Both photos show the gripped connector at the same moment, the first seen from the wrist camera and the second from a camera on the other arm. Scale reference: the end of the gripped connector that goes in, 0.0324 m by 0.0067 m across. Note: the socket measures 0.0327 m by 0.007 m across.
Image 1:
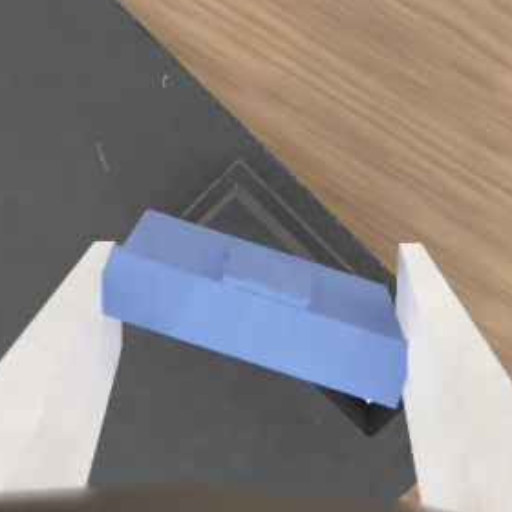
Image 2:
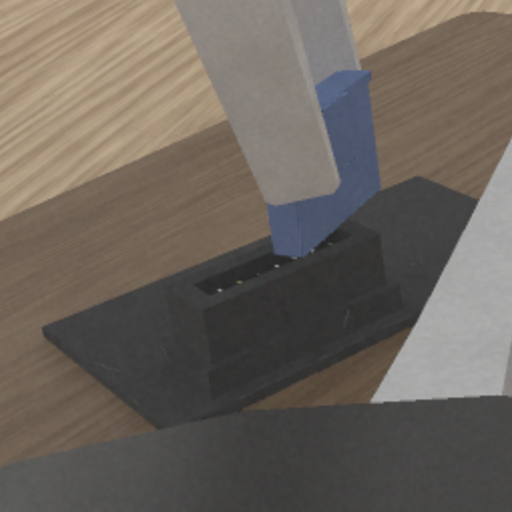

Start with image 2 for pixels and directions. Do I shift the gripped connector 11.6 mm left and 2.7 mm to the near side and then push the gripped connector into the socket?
Not yet. Roll the gripped connector 27° clockwise, as seen from its tail end. Then make that move, and guide it straight in.
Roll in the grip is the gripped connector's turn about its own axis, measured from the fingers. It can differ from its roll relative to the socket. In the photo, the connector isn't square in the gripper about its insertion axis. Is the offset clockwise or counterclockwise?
Clockwise
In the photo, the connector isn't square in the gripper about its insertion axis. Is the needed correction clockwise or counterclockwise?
Counterclockwise
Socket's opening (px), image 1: [303, 339]
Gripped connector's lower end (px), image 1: [259, 271]
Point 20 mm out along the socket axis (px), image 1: [306, 388]
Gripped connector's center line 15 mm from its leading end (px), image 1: [256, 301]
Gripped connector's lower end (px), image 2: [330, 220]
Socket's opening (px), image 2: [275, 259]
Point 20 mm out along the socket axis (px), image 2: [261, 165]
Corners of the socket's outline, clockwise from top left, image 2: [192, 284], [334, 225], [354, 235], [210, 296]
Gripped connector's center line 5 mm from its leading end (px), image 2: [327, 197]
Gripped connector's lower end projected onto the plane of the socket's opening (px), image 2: [333, 243]
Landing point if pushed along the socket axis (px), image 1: [260, 262]
